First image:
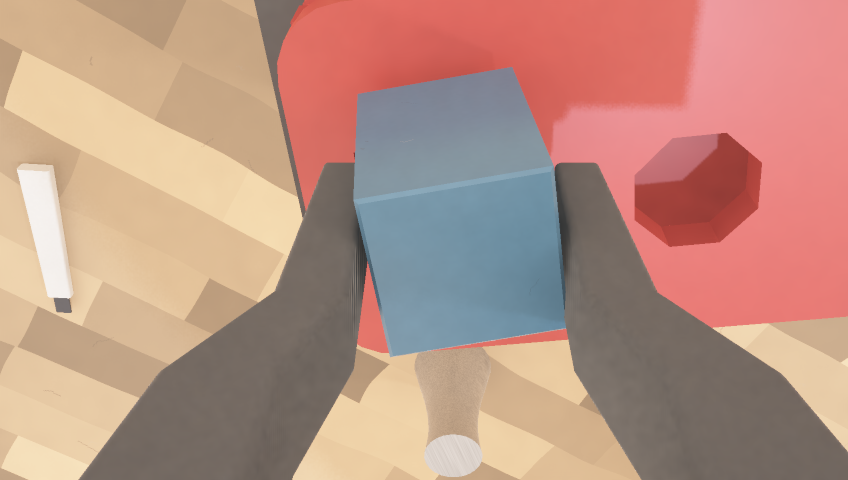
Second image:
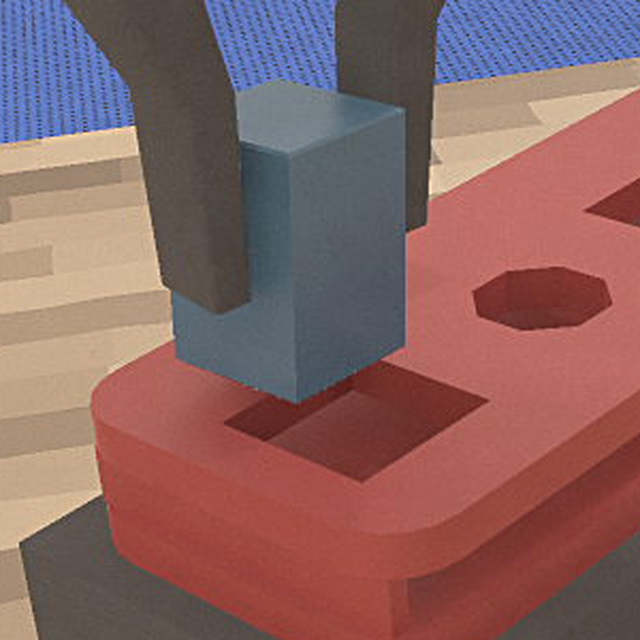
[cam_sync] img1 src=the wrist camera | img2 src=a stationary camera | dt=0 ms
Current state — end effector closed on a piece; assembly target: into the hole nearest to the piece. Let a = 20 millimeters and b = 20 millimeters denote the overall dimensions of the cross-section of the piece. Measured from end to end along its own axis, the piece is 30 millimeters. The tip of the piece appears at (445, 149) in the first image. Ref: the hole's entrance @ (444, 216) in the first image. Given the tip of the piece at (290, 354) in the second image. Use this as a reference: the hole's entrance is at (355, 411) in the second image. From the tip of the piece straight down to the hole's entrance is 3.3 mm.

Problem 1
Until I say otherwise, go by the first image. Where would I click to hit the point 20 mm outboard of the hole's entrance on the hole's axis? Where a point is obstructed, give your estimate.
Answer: (443, 294)
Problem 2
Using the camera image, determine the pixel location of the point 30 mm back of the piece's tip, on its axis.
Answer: (467, 268)
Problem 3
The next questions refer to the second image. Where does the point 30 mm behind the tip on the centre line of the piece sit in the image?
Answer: (281, 114)
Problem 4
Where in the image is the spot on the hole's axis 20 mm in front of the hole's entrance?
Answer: (343, 257)
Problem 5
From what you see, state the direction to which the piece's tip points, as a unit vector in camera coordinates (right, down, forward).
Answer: [0.04, 0.85, 0.52]
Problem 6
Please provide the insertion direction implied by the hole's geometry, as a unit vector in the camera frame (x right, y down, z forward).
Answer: [0.10, 0.82, 0.57]
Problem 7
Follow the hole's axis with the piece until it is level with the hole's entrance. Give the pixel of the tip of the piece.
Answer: (292, 378)
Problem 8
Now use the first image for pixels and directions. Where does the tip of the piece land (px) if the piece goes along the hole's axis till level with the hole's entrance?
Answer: (446, 139)
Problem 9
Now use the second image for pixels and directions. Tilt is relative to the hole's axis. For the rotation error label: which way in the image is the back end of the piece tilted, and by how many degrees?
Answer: Right, 3°
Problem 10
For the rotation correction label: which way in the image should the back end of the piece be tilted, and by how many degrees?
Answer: Left, 3°
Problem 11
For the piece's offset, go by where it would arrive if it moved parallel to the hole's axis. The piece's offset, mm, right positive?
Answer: -7.2 mm
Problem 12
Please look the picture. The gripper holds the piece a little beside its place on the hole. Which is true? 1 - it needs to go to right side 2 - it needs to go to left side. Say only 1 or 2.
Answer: 1
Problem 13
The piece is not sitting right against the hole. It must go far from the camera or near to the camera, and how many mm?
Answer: Near to the camera, by 9.5 mm.
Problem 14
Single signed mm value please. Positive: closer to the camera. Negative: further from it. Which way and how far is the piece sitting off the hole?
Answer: -9.5
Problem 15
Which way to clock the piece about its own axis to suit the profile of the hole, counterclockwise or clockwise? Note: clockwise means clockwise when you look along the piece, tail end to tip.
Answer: Clockwise
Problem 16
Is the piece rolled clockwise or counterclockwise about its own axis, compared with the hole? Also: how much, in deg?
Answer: Counterclockwise, 2 deg
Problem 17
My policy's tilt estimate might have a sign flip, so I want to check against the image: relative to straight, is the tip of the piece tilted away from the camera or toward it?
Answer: The tip is tilted toward the camera.
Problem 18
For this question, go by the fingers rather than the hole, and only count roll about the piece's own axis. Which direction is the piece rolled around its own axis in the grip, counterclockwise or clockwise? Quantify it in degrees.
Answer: Counterclockwise, 9 deg
